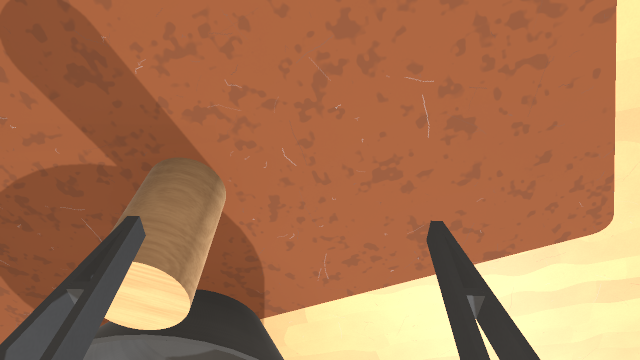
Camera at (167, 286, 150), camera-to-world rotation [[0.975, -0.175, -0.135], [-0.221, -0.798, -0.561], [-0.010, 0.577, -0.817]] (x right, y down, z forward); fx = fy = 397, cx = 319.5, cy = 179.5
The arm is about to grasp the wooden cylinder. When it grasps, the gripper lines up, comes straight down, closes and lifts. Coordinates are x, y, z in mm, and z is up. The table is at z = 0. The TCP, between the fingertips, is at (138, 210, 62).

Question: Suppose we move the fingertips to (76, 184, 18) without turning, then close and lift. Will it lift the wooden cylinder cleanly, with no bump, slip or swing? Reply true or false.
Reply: true

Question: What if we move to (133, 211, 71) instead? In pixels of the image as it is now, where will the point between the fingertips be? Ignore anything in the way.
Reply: (264, 249)

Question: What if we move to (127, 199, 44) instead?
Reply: (268, 219)

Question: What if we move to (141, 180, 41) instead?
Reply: (318, 248)

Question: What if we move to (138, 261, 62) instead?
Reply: (224, 62)

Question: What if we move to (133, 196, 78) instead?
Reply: (275, 303)

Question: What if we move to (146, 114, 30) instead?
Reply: (358, 324)

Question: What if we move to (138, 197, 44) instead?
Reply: (299, 219)

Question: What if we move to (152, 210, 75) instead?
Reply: (331, 253)
